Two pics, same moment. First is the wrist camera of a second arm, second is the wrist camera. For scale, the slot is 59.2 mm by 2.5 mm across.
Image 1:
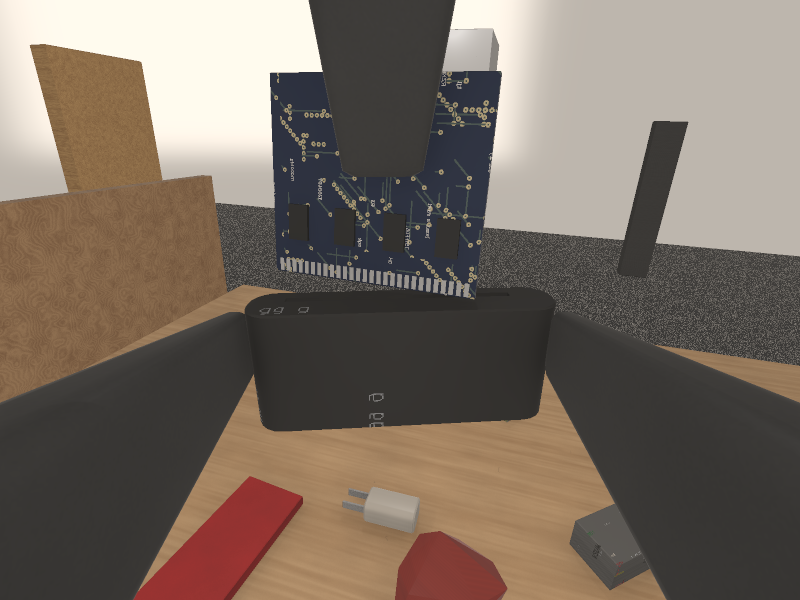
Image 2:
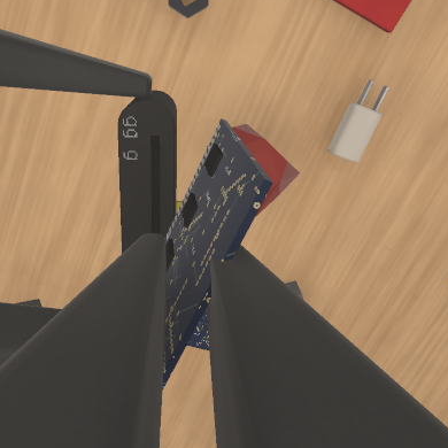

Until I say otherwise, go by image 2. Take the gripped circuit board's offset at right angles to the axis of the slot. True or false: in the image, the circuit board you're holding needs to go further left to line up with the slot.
True
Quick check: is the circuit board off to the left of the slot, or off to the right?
It's off to the right.
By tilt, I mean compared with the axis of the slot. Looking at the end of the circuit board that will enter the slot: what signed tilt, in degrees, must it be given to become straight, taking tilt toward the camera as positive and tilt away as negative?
-3.0°
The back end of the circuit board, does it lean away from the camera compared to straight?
Yes
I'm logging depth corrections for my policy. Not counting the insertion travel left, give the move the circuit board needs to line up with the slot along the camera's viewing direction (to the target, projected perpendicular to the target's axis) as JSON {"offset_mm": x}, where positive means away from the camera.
{"offset_mm": 8.3}
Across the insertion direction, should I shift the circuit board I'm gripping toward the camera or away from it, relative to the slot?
I should shift it away from the camera.
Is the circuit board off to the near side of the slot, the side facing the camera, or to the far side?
near
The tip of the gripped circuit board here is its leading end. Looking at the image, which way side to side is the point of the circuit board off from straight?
Left
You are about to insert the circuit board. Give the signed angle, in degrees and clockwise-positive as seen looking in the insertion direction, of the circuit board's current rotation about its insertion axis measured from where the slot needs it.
+23.3°
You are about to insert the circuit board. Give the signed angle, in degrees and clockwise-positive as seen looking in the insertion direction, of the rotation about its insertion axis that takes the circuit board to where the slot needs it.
-23.3°
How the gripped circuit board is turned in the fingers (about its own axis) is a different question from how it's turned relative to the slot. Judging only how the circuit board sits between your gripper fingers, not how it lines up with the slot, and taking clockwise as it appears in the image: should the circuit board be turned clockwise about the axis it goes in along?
No
